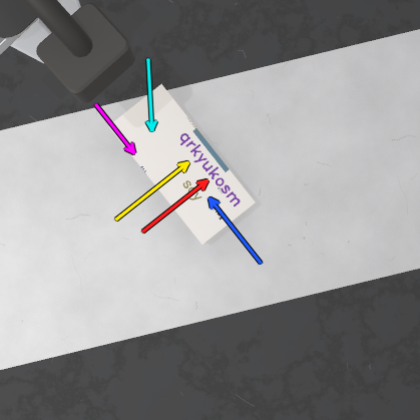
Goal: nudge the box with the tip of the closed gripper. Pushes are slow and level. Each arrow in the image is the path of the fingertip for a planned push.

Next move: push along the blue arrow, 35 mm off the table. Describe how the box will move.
It slides along with almost no turn.
